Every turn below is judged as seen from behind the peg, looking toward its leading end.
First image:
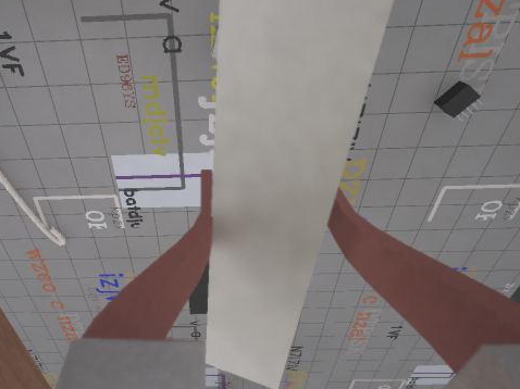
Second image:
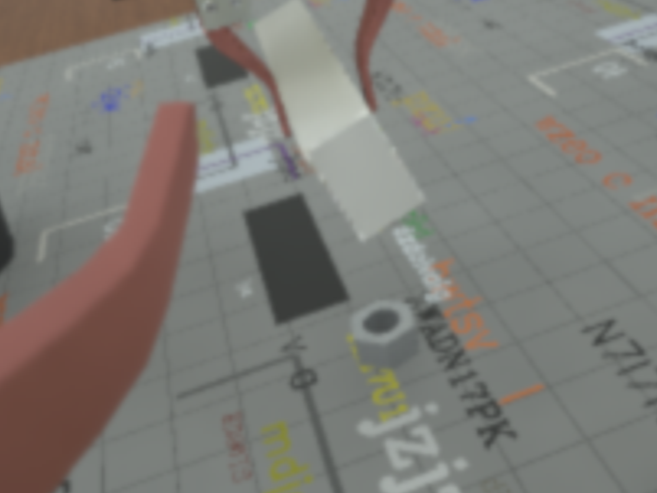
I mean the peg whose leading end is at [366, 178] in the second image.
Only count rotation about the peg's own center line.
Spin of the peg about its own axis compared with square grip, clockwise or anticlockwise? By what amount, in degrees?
clockwise, 18°

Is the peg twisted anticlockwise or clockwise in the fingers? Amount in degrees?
clockwise, 18°

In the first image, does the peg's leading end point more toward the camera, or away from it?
away
